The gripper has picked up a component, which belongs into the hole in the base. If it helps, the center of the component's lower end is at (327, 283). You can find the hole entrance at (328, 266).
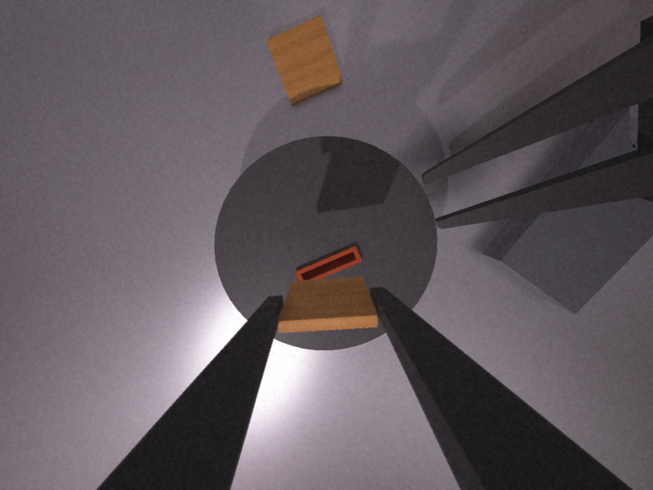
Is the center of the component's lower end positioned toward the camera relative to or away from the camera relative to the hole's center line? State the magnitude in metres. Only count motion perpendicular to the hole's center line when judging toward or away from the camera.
toward, 0.0027 m

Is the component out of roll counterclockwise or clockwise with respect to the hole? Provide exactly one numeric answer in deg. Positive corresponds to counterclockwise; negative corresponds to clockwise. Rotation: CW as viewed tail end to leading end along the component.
-19

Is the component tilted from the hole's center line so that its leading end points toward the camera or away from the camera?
away

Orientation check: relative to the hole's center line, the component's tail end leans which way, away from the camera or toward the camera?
toward

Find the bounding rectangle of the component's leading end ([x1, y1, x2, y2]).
[292, 276, 363, 290]

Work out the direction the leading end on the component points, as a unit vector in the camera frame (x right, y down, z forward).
[0.01, -0.24, 0.97]

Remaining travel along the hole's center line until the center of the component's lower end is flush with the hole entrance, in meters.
0.0341 m

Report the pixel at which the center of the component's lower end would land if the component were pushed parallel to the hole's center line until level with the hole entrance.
(325, 263)

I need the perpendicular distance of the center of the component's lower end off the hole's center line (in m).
0.0035 m
